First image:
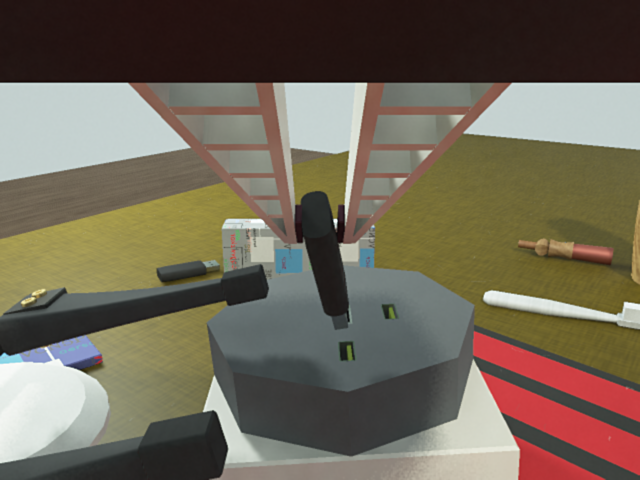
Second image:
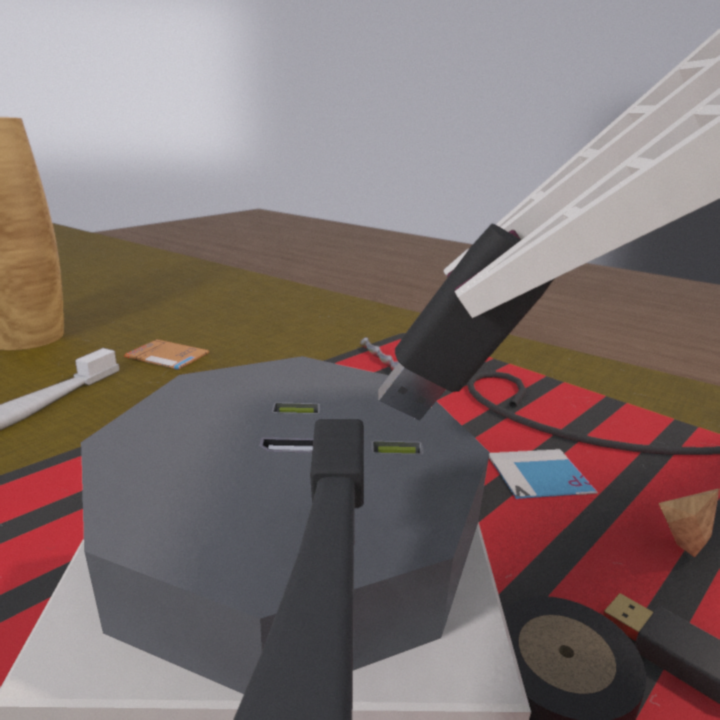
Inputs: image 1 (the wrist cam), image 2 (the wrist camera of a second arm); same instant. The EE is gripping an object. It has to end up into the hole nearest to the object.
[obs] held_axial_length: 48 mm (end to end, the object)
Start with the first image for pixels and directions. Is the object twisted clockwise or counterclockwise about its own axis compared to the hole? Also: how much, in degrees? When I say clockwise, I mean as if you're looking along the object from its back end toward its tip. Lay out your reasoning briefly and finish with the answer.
Across its tip, its midline runs from (333, 315) to (346, 313)
Matched to the hole, that would run from (333, 315) to (346, 313)
So it's rolled about 0°
=> 0 degrees
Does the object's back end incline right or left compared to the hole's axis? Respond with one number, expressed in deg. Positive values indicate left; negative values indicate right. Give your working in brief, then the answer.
Tip at (339, 314)
30 mm back along its center line: (325, 256)
If it were straight, that would be at (334, 227)
The difference has a component of 9.9 px left
At about 3.31 px/mm, that's 9.9 / 3.31 = 3.0 mm
Its back end leans asin(3.0 / 30) = 6° that way, so its tip points right
=> 6
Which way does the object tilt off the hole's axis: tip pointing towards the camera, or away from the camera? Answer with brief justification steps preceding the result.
If it were straight, the object would be seen about 63° from end-on
It's seen about 35° from end-on
Its back end leans 63 - 35 = 28° towards the camera, so its tip points away from the camera
=> away
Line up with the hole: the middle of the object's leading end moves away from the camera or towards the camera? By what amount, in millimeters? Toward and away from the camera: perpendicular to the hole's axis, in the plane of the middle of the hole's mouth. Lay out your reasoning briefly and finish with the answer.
The first image: tip at (339, 314), hole at (346, 350)
The second image: tip at (398, 405), hole at (397, 447)
Let g be the gap along the axis, d the offset away from the first image's camera, and s the offset to the right in the first image
s ≈ -1.6 mm
In the first image it looks 12.0 mm out along the axis: 0.86 g + 0.5 d = 12.0
In the second image it looks -0.5 mm across the axis (right is positive): -1.0 d - 0.1 s = -0.5
Solving: g = 13.6 mm, d = 0.7 mm
=> 0.7 mm towards
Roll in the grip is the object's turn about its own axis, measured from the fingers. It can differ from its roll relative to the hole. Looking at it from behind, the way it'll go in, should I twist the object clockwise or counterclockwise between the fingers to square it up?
clockwise
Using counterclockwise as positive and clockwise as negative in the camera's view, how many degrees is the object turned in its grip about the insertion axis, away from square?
+4°
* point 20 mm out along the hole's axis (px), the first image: (343, 296)
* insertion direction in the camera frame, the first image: [0.07, 0.94, 0.33]
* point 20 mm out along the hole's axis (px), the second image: (403, 379)
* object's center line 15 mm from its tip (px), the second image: (434, 361)
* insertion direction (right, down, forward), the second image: [-0.04, 0.89, 0.45]
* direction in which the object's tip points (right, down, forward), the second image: [-0.51, 0.71, 0.48]
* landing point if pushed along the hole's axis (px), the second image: (395, 451)
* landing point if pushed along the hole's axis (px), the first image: (342, 350)
